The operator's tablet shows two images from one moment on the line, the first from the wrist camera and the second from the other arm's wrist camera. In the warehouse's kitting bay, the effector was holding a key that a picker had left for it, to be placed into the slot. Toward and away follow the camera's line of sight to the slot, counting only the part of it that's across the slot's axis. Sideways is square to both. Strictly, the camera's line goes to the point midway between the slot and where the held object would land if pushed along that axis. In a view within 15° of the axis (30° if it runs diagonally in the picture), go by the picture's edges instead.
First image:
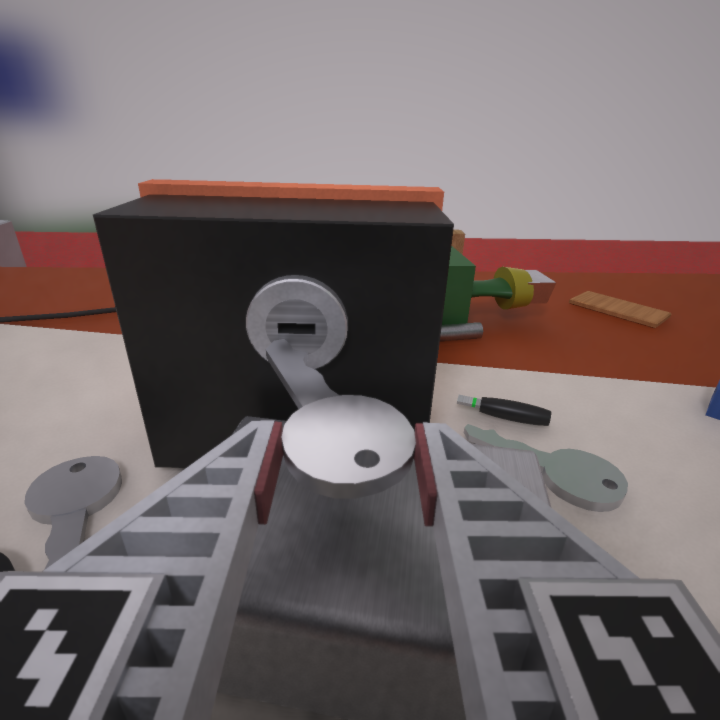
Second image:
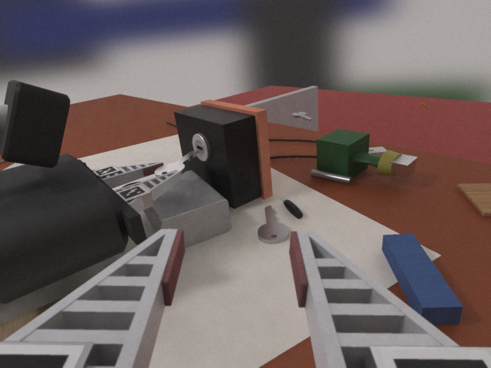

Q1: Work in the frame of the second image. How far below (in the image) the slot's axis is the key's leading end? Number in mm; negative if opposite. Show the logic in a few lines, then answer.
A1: Tip at (197, 151), slot at (199, 147)
Gap along the axis ≈ 0.7 mm
Pushed straight in, it lands at (197, 151)
Its miss has a component of 2.5 px down in the image
Scale that way ≈ 1.25 px/mm
Offset = 2.5 / 1.25 = 2.0 mm
Answer: 2.0

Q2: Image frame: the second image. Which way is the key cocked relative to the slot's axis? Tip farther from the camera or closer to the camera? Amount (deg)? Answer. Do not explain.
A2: Farther, 24 degrees

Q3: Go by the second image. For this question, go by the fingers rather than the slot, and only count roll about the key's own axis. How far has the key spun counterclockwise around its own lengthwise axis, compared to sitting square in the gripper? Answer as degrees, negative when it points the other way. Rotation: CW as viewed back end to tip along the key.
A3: -1

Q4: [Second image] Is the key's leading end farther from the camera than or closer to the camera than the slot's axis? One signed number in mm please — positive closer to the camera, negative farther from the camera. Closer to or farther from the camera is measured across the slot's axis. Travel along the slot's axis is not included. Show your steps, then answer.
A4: The second image: tip at (197, 151), slot at (199, 147)
The first image: tip at (279, 343), slot at (296, 328)
Let g be the gap along the axis, d the offset away from the second image's camera, and s the offset downward in the second image
s ≈ 2.0 mm
In the second image it looks 2.9 mm out along the axis: 0.89 g + 0.45 d = 2.9
In the first image it looks -2.8 mm across the axis (right is positive): -0.79 d + 0.61 s = -2.8
Solving: g = 0.7 mm, d = 5.1 mm
Answer: -5.1
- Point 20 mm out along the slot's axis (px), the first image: (283, 372)
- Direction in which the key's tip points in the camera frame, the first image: [-0.45, -0.47, 0.76]
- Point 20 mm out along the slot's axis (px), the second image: (177, 155)
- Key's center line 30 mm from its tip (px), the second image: (175, 167)
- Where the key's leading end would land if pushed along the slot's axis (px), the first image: (279, 342)
